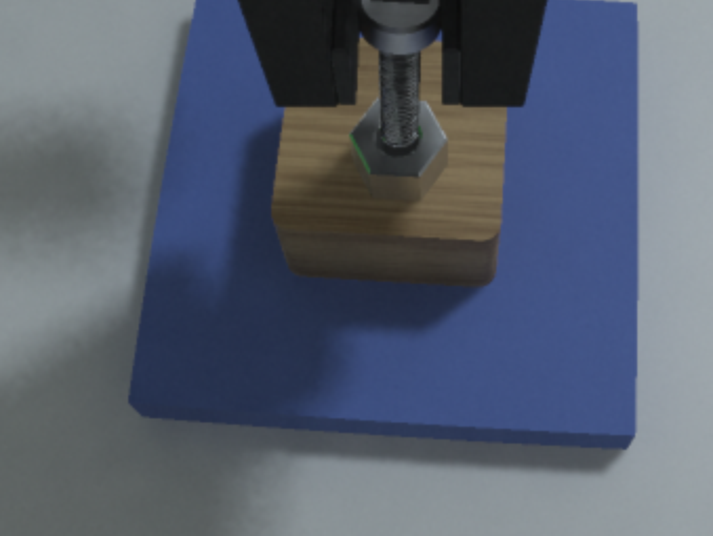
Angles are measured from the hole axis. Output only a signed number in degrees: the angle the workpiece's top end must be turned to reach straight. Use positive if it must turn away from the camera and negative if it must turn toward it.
-7
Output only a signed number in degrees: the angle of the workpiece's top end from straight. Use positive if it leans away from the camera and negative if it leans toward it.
7
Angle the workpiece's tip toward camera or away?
away
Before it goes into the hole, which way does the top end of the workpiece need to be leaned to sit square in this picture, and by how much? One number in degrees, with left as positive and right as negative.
3°
